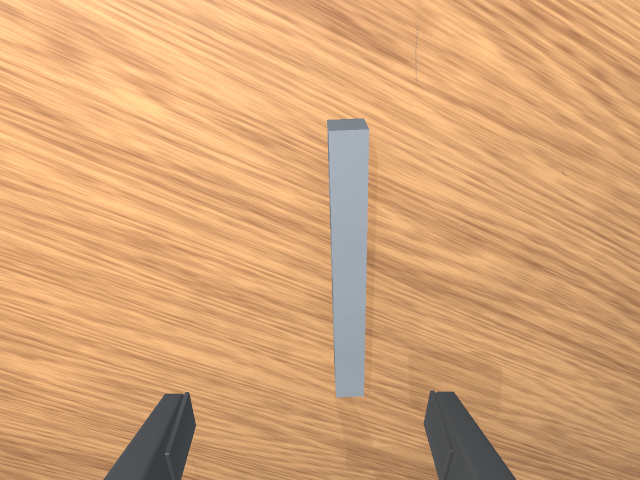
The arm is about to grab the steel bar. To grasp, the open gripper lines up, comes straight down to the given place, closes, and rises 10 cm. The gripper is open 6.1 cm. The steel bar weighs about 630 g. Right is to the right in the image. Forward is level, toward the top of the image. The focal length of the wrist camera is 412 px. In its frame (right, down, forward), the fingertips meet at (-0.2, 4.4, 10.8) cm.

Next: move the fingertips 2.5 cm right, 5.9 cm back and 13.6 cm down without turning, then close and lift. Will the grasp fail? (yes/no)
no
